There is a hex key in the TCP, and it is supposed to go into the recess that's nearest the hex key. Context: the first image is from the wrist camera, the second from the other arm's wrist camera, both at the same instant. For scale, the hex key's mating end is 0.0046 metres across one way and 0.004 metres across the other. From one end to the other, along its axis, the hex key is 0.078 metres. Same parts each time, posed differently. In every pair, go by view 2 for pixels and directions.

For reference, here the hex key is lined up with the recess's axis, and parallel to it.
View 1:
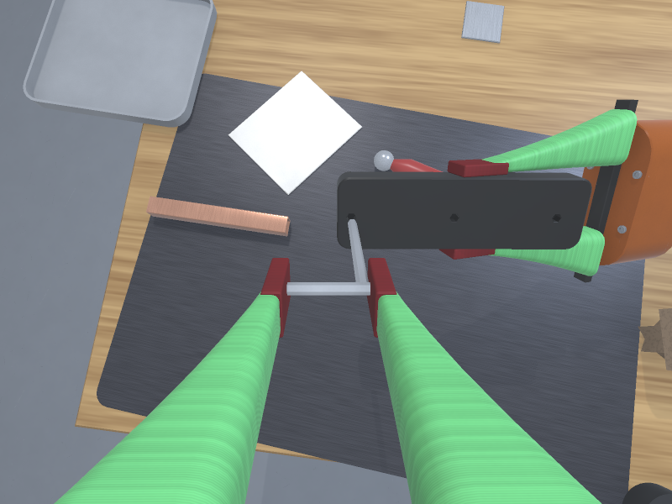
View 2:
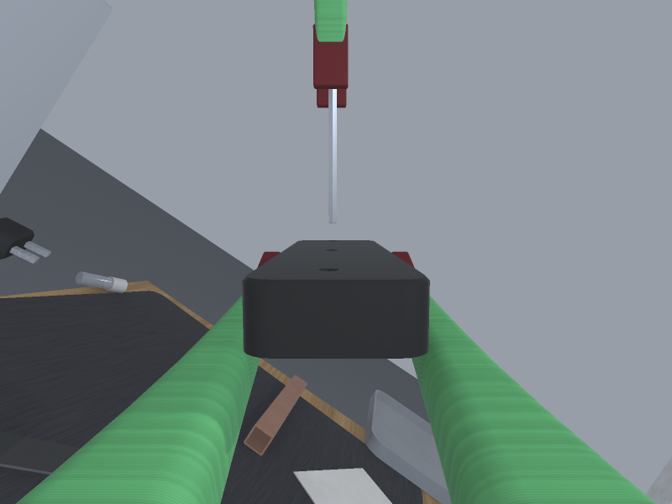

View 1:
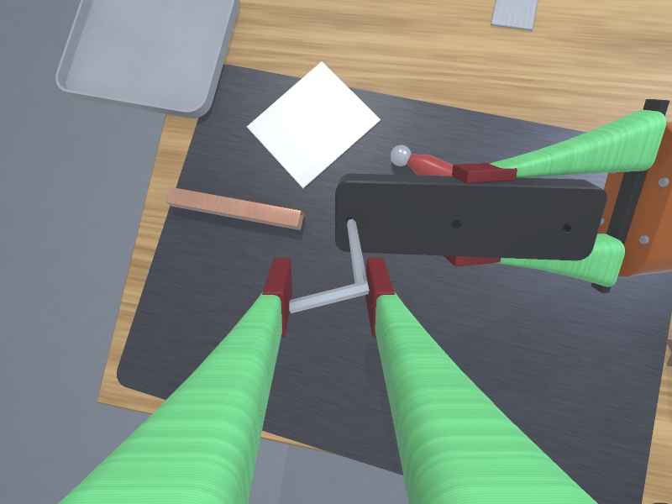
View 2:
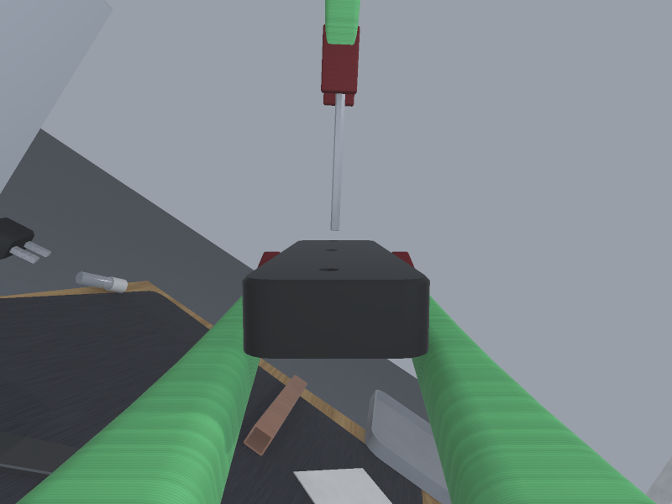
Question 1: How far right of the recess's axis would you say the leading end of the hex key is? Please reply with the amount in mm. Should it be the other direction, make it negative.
1.1

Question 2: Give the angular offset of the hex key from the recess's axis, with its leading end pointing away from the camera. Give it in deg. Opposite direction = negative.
5.4

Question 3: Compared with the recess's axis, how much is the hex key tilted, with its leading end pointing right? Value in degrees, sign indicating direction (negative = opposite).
-2.4

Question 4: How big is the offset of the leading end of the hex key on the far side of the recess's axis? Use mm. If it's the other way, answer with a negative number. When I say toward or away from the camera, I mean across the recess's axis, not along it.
-1.3
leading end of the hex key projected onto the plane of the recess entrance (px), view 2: (334, 241)
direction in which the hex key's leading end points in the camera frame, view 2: [-0.04, 0.98, 0.18]
